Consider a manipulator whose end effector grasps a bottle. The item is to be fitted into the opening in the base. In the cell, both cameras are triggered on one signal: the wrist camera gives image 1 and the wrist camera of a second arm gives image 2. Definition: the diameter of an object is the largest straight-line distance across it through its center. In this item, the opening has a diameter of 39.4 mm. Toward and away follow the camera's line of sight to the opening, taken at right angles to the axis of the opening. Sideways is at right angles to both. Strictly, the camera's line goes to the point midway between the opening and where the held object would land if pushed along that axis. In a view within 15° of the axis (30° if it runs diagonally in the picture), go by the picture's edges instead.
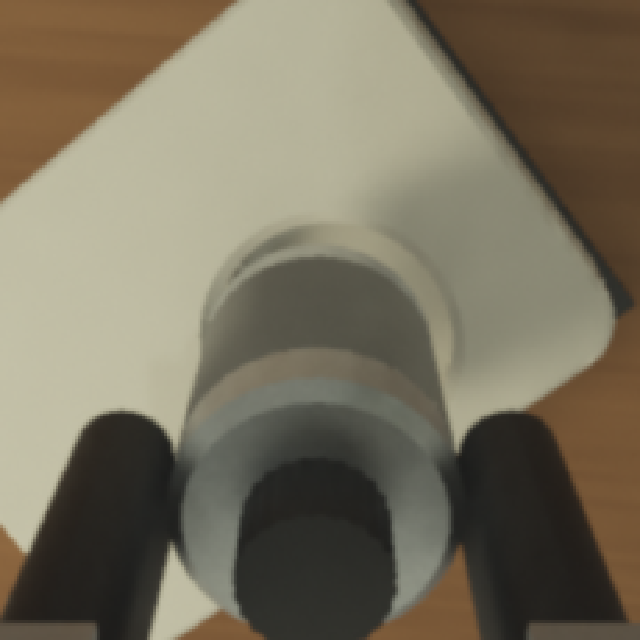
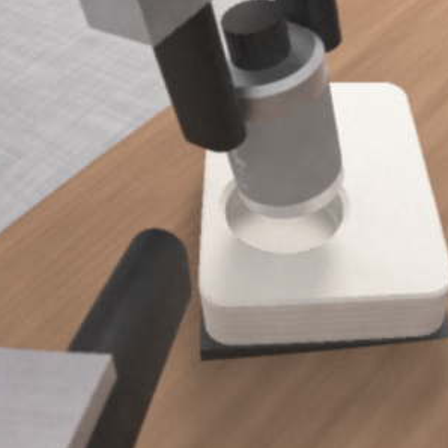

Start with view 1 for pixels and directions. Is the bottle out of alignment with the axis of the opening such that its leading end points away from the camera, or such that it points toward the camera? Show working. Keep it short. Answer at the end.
Leading end at (318, 347)
50 mm back along its center line: (315, 520)
If it were straight, that would be at (252, 471)
The difference has a component of 18.2 px away from the camera
At about 8.17 px/mm, that's 18.2 / 8.17 = 2.2 mm
Its rear end leans asin(2.2 / 50) = 3° that way, so its leading end points toward the camera
Answer: toward

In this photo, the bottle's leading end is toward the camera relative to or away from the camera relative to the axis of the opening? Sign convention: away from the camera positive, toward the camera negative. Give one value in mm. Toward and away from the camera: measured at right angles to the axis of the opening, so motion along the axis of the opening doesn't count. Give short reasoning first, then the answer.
View 1: leading end at (318, 347), opening at (330, 345)
View 2: leading end at (292, 182), opening at (284, 204)
Let g be the gap along the axis, d the offset away from view 1's camera, and s the offset to the right in view 1
s ≈ -1.5 mm
In view 1 it looks 1.0 mm out along the axis: 0.3 g + 0.95 d + 0.01 s = 1.0
In view 2 it looks 6.9 mm out along the axis: 0.71 g + 0.62 d - 0.33 s = 6.9
Solving: g = 11.2 mm, d = -2.5 mm
Answer: -2.5

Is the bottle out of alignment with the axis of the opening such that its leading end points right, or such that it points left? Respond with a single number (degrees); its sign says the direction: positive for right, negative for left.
-10
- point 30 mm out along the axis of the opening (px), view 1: (300, 405)
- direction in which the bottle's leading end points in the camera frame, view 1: [0.00, -0.40, 0.92]
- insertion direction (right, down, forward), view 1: [0.14, -0.29, 0.95]
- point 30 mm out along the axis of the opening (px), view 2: (284, 132)
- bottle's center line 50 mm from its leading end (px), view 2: (261, 54)
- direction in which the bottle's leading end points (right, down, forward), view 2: [0.10, 0.67, 0.73]
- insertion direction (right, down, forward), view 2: [-0.07, 0.72, 0.70]
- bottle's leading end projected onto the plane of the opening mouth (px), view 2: (291, 207)
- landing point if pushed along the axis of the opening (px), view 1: (328, 328)

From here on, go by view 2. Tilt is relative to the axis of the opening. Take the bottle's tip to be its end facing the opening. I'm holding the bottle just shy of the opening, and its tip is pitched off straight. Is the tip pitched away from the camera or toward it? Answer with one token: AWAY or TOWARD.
AWAY

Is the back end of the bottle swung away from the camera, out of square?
No
